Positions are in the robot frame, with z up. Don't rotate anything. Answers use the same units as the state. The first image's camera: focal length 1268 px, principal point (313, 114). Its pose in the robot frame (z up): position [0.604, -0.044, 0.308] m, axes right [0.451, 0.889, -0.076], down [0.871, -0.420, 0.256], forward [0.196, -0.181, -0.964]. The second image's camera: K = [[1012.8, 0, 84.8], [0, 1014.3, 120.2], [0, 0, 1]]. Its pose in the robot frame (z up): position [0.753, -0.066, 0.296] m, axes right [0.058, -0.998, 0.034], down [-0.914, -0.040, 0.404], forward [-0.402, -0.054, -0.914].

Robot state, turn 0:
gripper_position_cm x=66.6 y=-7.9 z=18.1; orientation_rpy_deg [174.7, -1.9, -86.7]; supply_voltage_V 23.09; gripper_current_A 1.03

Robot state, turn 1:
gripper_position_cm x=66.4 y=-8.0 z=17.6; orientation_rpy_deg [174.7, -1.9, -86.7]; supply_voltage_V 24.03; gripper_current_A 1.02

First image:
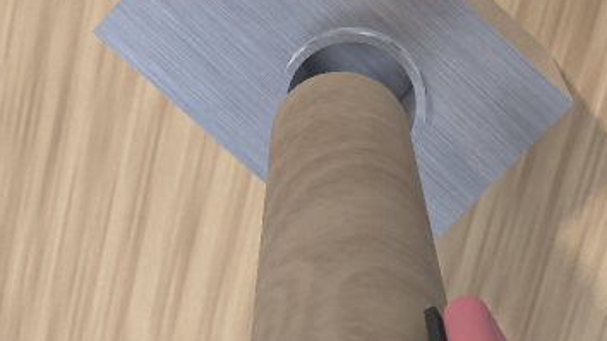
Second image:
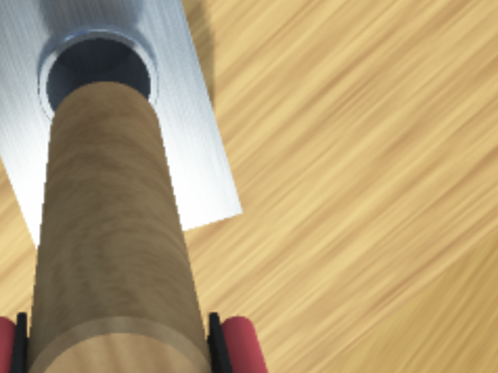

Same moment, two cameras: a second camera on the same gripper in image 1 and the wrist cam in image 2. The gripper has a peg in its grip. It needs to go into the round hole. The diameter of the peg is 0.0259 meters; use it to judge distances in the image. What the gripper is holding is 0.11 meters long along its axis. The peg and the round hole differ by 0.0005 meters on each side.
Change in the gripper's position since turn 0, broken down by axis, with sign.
x=-0.2 y=-0.1 z=-0.5
